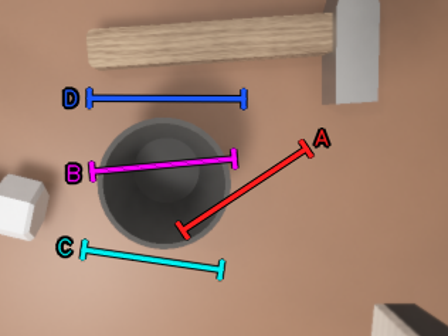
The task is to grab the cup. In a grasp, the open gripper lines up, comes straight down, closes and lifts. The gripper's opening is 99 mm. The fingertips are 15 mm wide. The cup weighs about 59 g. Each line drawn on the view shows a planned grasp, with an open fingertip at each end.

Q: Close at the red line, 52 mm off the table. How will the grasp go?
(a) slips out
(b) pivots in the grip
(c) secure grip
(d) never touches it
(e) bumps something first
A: e
